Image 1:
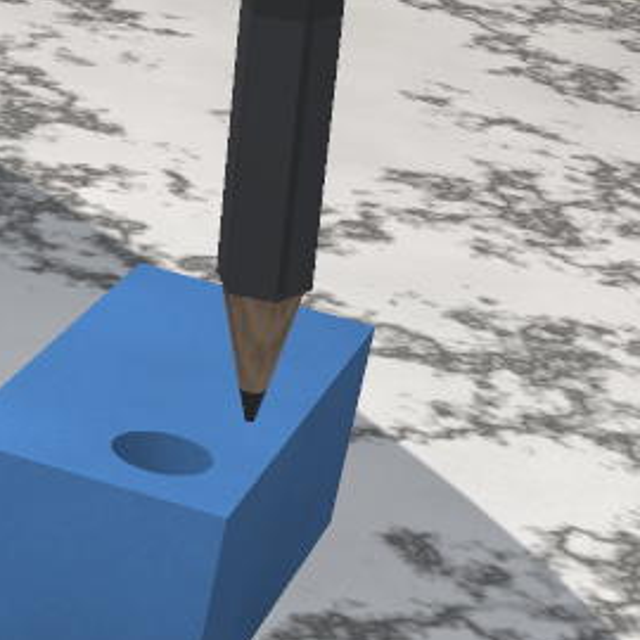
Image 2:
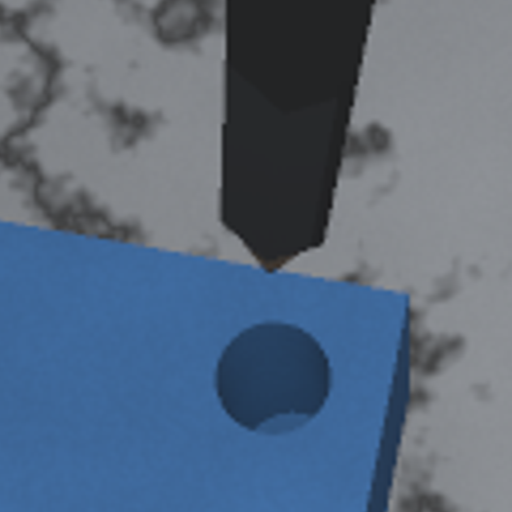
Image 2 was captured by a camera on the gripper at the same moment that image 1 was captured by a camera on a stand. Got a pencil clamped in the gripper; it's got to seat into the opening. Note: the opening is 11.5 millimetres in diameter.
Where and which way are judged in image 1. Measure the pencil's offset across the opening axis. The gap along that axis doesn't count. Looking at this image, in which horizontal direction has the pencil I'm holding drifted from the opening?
To the right.
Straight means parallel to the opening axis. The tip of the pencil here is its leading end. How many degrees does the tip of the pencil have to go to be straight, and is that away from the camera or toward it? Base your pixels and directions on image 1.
7°, toward the camera
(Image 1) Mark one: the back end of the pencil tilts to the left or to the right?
left
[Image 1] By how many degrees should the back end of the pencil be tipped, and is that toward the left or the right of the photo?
5°, toward the right.
